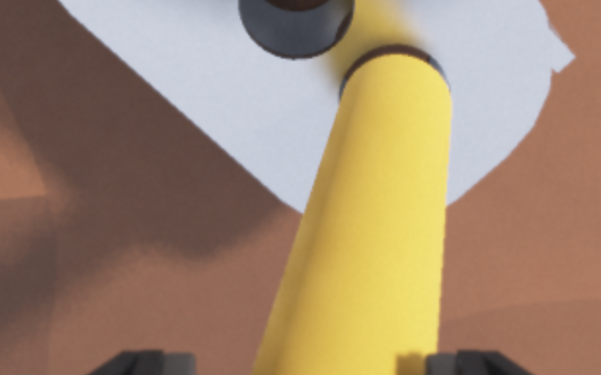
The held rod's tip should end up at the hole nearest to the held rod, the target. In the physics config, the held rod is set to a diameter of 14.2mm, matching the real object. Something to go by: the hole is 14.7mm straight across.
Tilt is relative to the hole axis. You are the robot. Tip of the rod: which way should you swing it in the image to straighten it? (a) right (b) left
b
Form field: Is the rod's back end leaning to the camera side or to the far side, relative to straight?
The back end leans 2° to the camera side.
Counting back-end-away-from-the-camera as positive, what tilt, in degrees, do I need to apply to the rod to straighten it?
2 degrees
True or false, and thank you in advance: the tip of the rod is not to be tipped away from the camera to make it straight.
True
